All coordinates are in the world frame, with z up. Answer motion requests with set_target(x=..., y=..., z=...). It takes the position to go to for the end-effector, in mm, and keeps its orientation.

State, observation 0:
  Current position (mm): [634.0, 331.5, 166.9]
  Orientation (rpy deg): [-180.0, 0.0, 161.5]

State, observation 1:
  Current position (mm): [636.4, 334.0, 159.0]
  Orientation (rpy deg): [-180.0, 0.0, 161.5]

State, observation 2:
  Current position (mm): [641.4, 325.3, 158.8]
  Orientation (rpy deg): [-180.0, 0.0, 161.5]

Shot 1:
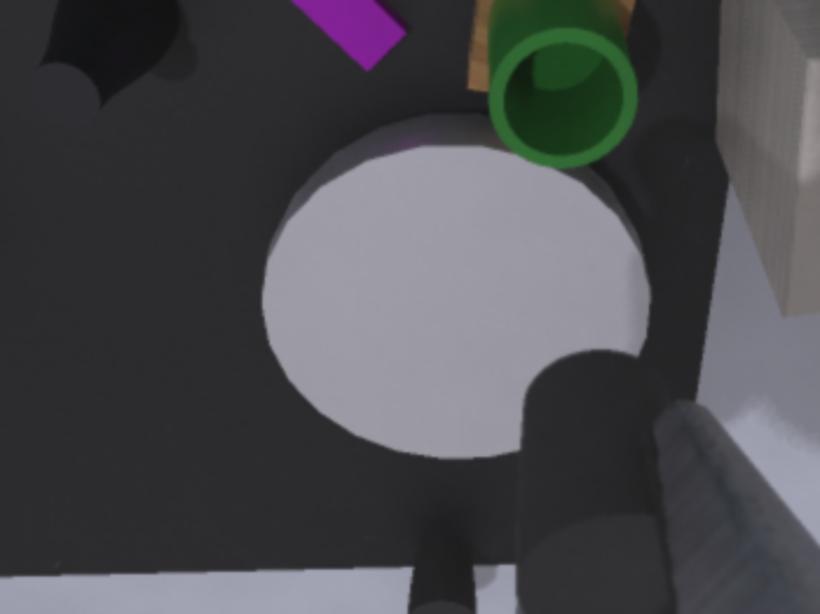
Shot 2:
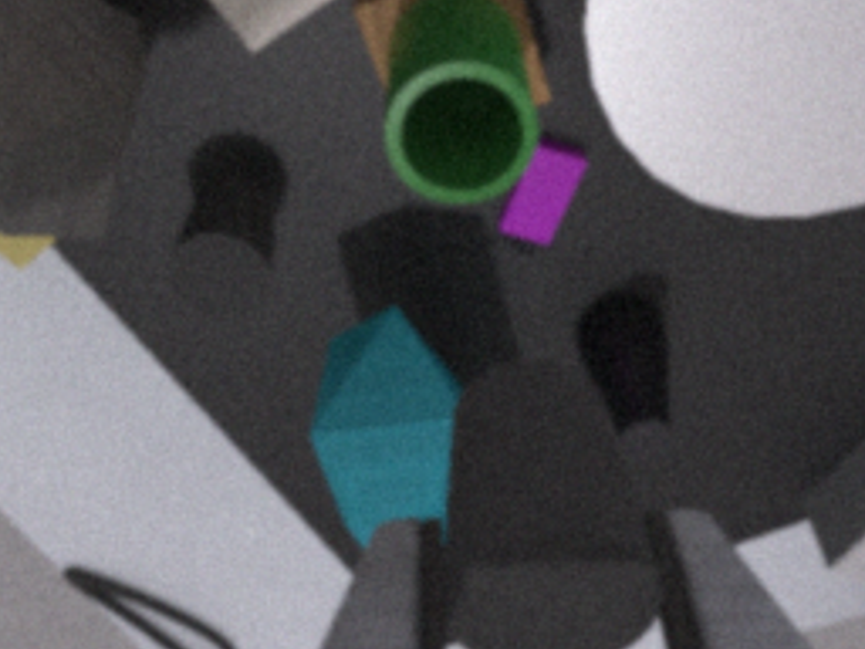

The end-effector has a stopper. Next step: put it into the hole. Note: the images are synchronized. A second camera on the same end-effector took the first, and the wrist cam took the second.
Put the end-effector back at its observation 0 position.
set_target(x=634.0, y=331.5, z=166.9)

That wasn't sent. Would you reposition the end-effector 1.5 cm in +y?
set_target(x=641.4, y=340.3, z=158.8)

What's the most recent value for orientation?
[-180.0, 0.0, 161.5]
